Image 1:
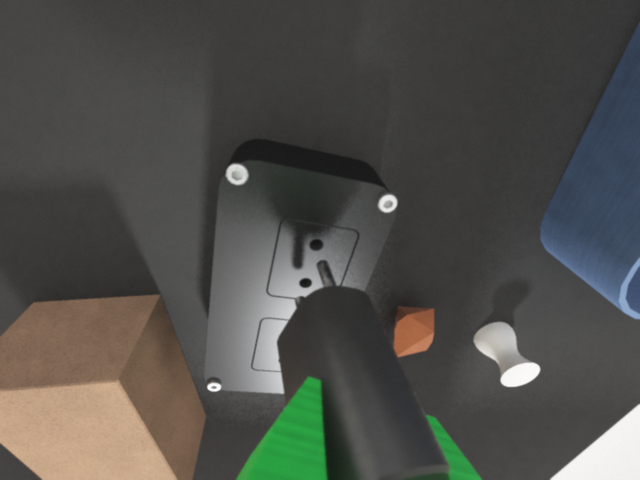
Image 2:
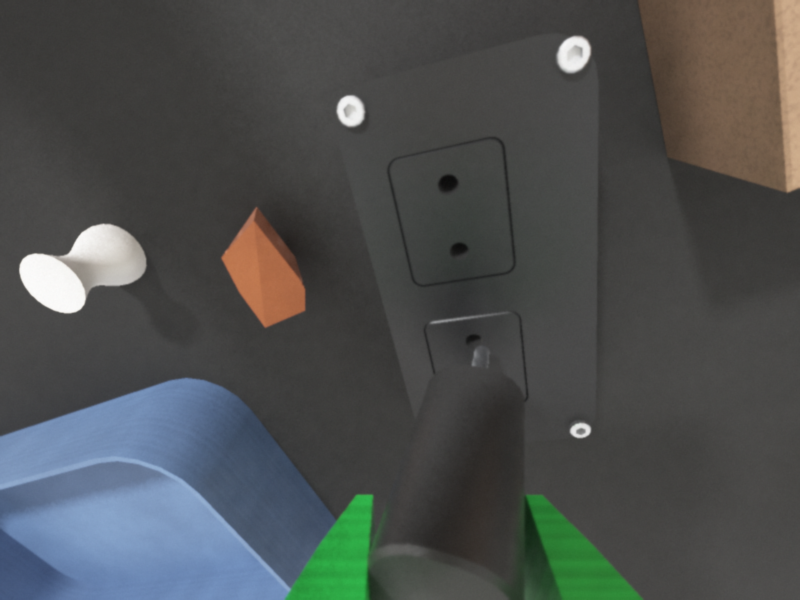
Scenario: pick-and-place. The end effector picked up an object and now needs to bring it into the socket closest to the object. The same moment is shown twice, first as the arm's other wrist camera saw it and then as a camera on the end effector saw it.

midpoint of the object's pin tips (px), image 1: (310, 281)

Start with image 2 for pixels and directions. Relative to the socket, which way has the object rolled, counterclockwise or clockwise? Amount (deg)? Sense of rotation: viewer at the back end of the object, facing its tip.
clockwise, 12.8°
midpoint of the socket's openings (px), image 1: (310, 264)
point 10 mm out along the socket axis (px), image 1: (312, 281)
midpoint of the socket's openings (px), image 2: (477, 364)
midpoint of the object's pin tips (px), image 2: (479, 375)
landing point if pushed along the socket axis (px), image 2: (477, 360)

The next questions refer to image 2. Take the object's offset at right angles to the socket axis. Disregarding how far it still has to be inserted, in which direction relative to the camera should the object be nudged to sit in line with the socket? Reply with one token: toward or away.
away

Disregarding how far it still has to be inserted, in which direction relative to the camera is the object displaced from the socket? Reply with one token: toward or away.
toward
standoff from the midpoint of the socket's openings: 8 mm

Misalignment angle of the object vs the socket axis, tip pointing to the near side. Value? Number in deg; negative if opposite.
-3.1

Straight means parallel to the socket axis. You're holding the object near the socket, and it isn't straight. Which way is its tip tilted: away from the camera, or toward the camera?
away
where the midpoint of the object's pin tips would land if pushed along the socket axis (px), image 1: (309, 268)
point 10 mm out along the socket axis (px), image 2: (479, 384)
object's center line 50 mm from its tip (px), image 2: (453, 526)
